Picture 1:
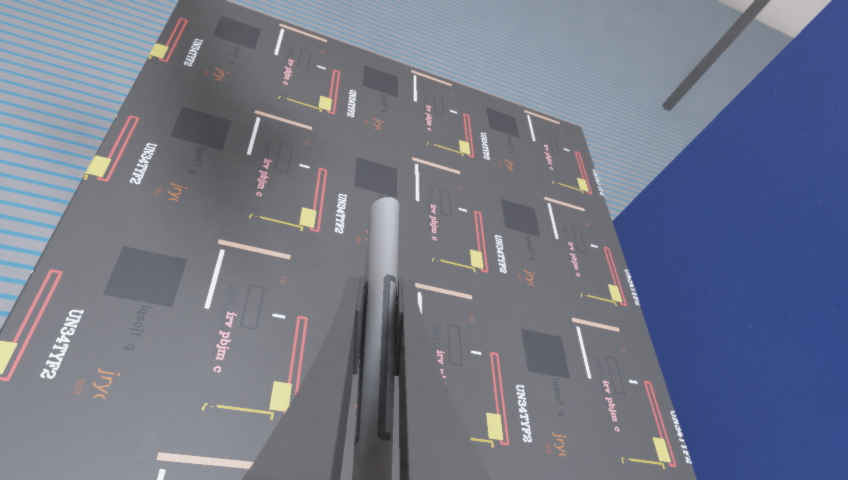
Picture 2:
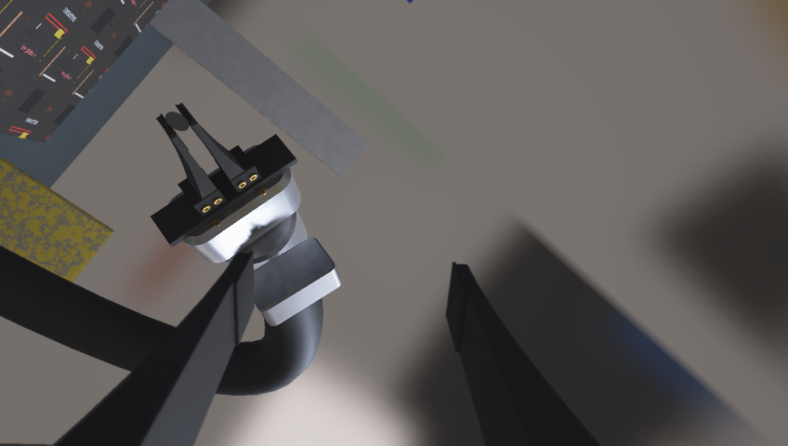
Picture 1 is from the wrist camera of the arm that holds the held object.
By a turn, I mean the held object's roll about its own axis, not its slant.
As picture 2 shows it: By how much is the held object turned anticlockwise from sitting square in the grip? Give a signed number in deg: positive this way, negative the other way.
21
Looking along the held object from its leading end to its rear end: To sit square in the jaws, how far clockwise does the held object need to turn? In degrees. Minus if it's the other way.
21
